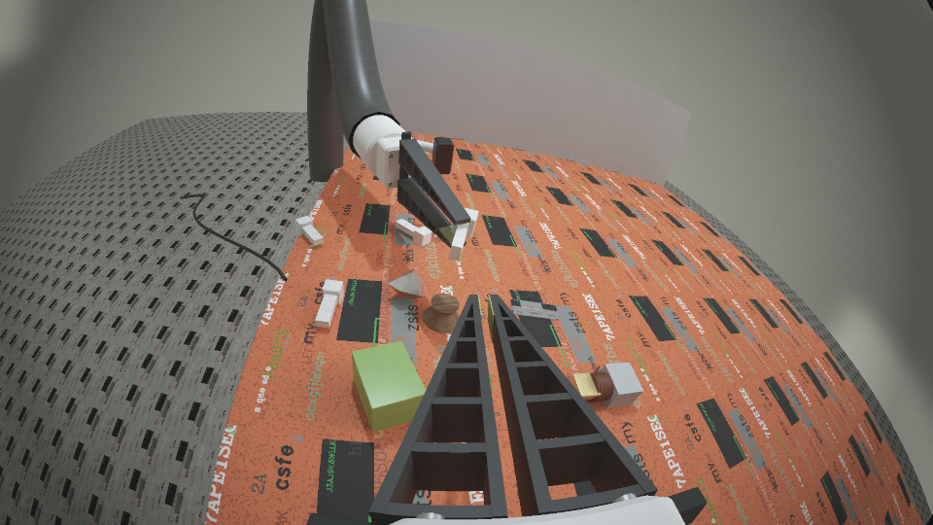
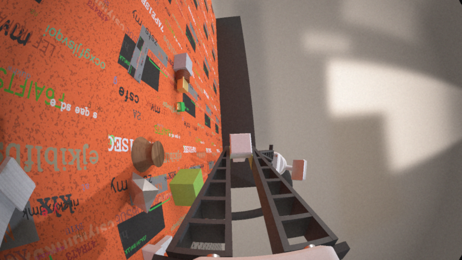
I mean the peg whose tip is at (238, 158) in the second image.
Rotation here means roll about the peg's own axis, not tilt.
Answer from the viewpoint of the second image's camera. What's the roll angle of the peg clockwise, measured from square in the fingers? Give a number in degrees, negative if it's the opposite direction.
-2
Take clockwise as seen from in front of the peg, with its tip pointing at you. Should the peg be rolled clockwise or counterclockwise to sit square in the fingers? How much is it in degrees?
counterclockwise, 2°
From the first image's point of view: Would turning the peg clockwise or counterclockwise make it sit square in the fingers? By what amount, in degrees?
counterclockwise, 2°
